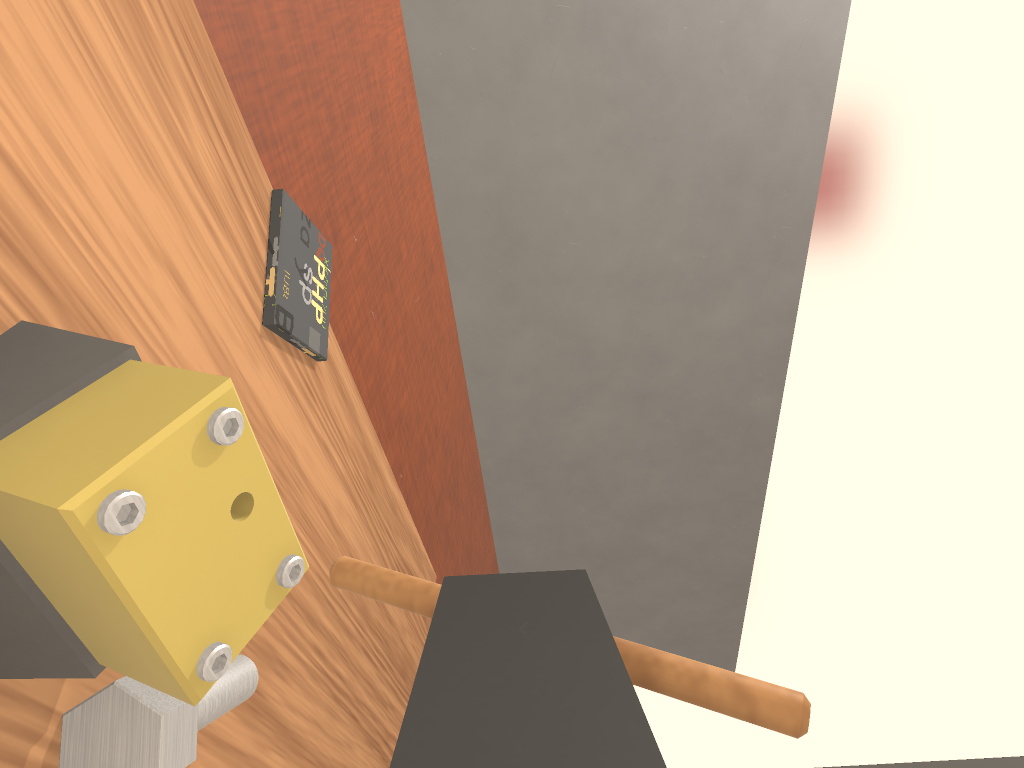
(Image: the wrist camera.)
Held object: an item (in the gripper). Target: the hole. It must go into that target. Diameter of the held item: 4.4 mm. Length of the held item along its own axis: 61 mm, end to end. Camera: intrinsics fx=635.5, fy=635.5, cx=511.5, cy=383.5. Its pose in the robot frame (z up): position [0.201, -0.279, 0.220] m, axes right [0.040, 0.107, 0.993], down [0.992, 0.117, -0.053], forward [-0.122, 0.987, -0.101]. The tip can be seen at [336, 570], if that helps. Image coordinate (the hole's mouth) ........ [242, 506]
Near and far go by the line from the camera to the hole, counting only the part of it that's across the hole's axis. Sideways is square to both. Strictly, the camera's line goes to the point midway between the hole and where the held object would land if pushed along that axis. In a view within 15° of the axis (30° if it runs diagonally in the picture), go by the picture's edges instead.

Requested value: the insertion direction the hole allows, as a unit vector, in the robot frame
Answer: [-0.22, 0.25, -0.94]
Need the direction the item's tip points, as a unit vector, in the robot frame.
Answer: [-0.21, 0.30, -0.93]
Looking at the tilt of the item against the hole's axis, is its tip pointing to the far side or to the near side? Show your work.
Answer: If it were straight, the item would be seen about 57° from end-on
It's seen about 54° from end-on
Its back end leans 57 - 54 = 3° to the near side, so its tip points to the far side
Final answer: Far side
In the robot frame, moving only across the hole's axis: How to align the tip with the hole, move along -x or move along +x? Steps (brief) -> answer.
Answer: Move toward the bottom of the picture ≈ -5.1 mm, along [0.93, -0.23, -0.28]
Move to the far side ≈ 7.3 mm, along [0.29, 0.94, 0.19]
x: -5.1 × 0.93 + 7.3 × 0.29 = -2.6 mm
Final answer: -x
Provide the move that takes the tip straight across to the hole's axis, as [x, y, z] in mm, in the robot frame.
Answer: [-2.7, 8.0, 2.8]
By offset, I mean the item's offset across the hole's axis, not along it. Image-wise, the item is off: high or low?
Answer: Low
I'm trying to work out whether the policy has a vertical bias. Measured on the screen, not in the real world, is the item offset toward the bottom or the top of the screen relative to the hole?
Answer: Bottom
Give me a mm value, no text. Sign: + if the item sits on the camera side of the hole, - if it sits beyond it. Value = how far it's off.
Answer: 7.3
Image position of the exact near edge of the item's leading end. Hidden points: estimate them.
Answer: [330, 568]
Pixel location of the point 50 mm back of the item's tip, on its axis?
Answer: [695, 682]
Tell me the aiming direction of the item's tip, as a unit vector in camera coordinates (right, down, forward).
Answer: [-0.90, -0.12, 0.42]
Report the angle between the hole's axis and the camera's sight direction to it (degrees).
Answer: 48 degrees
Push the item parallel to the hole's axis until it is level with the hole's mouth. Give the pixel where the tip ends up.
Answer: [198, 528]
